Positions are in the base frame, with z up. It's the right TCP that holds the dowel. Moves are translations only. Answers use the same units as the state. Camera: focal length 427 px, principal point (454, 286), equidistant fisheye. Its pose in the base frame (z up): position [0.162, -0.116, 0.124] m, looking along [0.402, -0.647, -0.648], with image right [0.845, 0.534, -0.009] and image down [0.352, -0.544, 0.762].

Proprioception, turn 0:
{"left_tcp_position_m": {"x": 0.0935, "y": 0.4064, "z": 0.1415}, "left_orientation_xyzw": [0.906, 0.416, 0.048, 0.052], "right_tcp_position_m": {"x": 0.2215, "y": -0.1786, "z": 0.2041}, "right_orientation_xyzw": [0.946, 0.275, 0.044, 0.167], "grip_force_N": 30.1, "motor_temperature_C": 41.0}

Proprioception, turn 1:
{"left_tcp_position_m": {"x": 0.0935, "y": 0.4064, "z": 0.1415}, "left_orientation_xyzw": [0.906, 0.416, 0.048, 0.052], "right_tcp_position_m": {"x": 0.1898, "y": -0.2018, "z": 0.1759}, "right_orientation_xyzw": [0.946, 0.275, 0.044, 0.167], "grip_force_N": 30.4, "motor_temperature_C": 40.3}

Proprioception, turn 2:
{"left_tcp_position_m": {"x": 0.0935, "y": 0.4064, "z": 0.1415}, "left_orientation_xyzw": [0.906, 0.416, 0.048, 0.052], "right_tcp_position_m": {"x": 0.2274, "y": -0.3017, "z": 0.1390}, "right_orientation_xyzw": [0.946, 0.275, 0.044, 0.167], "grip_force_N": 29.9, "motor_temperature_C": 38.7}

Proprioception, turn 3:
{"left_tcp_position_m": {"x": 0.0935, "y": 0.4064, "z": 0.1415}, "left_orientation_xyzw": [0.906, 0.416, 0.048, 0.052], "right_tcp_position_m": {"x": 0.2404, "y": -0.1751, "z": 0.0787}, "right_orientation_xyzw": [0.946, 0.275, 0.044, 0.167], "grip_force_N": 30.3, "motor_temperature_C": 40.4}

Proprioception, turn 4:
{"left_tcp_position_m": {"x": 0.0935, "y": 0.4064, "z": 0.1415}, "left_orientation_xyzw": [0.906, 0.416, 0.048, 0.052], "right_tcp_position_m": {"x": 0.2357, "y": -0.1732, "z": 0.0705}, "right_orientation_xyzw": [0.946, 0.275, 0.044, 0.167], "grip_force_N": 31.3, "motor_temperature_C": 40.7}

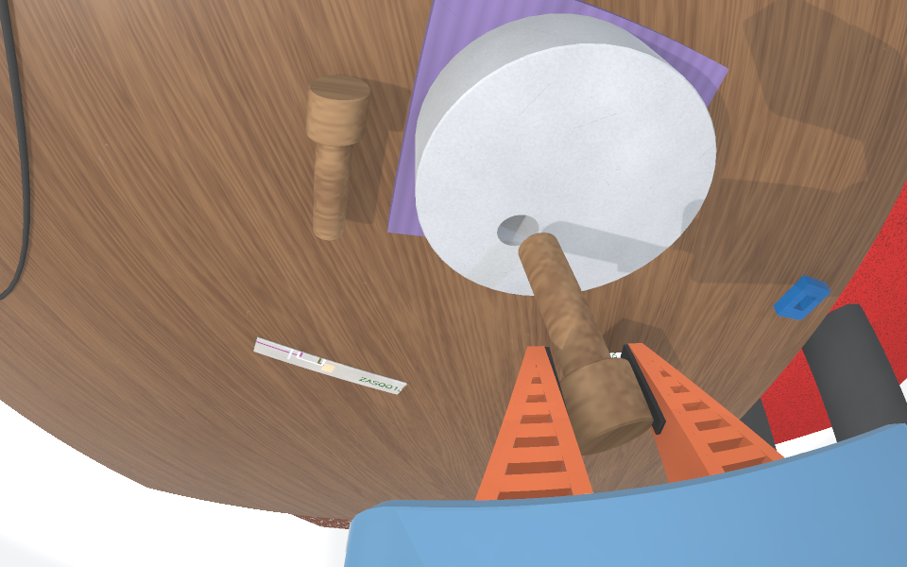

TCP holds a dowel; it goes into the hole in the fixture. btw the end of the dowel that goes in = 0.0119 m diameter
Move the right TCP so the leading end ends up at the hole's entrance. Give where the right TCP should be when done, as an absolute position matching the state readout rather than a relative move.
{"x": 0.2318, "y": -0.1759, "z": 0.0642}
